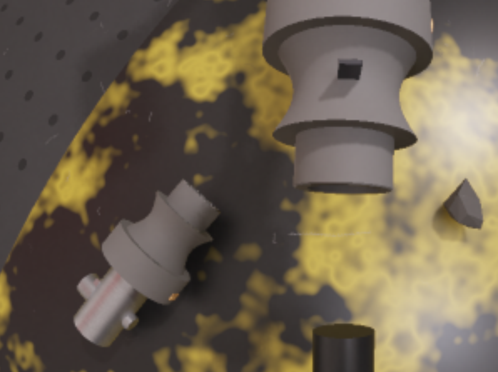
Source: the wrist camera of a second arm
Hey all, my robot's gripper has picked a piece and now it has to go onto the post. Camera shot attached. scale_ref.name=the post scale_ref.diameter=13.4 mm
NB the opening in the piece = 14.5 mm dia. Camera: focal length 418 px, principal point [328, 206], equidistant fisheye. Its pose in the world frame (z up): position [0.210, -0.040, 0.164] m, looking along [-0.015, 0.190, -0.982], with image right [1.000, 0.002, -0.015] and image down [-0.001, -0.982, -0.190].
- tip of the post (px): [343, 330]
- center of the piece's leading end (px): [343, 189]
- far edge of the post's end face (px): [343, 323]
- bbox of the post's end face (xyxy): [312, 323, 375, 338]
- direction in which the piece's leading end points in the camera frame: [-0.04, 1.00, -0.07]
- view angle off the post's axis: 76.1°
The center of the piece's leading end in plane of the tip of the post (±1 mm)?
no
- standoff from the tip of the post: 29.9 mm
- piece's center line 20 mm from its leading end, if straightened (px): [342, 95]
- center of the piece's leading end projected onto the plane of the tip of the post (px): [342, 335]
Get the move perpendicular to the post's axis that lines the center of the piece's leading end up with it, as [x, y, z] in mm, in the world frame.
[0.3, 0.6, -4.1]
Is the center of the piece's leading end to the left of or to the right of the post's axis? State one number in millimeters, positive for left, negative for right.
0.2
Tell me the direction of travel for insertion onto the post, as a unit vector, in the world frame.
[0.00, -0.99, -0.14]
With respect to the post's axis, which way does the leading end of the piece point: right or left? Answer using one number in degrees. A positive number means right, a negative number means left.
-2.2
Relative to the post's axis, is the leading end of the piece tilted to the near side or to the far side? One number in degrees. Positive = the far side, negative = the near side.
-0.8
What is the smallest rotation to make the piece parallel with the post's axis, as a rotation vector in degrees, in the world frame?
[1, 0, 2]
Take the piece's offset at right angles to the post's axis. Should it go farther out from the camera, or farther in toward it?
Farther out from the camera, 4.1 mm.
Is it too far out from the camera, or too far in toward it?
Too far in toward the camera, 4.1 mm.
